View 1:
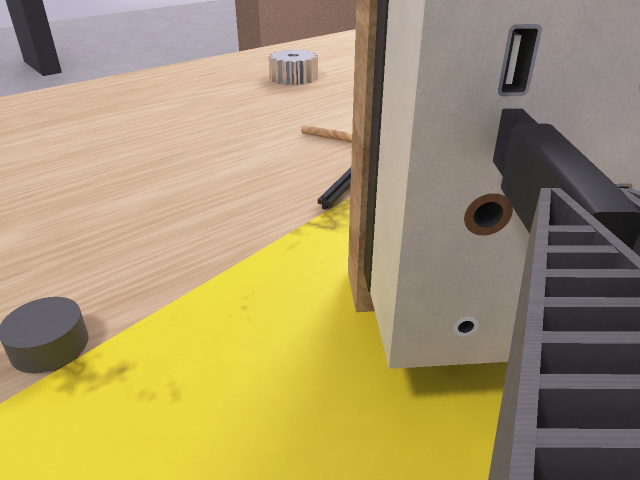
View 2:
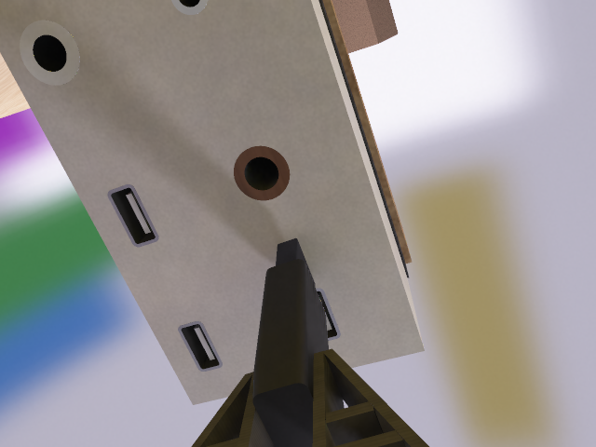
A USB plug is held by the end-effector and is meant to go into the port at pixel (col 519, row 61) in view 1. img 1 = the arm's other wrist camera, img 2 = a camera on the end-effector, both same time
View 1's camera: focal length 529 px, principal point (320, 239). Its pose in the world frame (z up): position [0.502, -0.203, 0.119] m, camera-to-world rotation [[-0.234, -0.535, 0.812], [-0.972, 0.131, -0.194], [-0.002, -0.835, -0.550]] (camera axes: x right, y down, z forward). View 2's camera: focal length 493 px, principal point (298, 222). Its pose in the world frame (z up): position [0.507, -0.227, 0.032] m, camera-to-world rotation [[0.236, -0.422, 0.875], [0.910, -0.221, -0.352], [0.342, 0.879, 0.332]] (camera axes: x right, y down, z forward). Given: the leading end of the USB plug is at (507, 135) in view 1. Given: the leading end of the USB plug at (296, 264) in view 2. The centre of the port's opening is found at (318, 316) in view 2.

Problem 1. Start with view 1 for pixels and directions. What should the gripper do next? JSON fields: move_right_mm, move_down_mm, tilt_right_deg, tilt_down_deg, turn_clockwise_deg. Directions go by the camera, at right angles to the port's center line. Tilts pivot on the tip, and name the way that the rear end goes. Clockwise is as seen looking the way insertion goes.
{"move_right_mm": 0.2, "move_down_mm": -15.0, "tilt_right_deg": 5, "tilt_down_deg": 2, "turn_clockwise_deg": 0}

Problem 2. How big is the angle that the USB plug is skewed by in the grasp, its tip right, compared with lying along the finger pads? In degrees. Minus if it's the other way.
0

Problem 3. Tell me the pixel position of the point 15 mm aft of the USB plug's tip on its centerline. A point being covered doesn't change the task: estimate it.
(530, 164)

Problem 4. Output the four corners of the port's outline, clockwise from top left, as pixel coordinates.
(513, 28), (538, 28), (524, 92), (500, 92)

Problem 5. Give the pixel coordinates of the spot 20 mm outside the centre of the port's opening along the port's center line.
(565, 93)

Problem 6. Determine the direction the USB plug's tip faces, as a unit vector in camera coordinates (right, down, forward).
[0.01, -0.53, 0.85]

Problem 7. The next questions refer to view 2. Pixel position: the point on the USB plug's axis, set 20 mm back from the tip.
(296, 316)

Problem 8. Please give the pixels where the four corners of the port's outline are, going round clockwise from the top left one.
(299, 296), (320, 290), (338, 335), (317, 340)

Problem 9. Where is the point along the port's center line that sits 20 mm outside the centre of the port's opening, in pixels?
(313, 373)

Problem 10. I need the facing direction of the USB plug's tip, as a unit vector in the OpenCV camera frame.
[0.00, -0.38, 0.92]

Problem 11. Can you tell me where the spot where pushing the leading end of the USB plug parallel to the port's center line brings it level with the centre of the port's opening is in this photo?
(297, 260)

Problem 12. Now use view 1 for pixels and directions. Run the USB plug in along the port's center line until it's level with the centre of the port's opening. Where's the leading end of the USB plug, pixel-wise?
(503, 132)

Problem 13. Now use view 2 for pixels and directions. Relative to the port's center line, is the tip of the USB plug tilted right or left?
left

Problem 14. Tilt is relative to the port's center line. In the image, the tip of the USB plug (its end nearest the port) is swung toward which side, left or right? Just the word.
left
